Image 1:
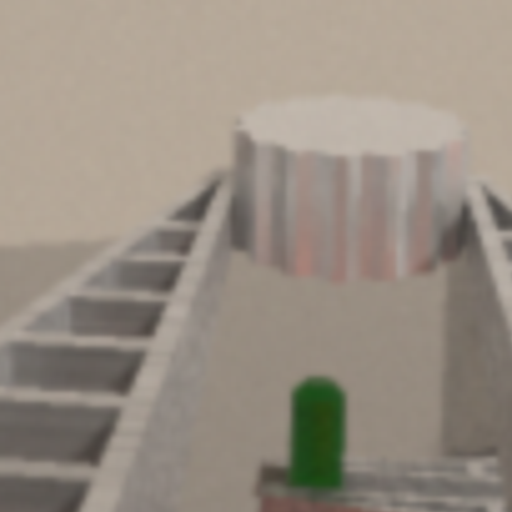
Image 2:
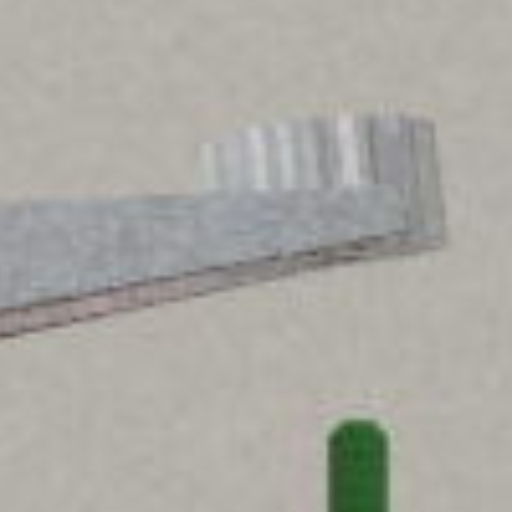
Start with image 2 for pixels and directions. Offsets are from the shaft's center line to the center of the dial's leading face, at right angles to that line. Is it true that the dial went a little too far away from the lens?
No
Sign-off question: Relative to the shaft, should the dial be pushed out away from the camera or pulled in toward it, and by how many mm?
Out away from the camera, 2.9 mm
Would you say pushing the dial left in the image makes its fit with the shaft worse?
Yes
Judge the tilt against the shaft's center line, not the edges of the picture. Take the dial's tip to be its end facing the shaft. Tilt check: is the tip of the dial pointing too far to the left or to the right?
right
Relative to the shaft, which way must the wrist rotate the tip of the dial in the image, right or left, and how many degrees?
Left, 7 degrees
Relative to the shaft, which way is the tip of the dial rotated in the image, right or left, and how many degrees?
Right, 7 degrees
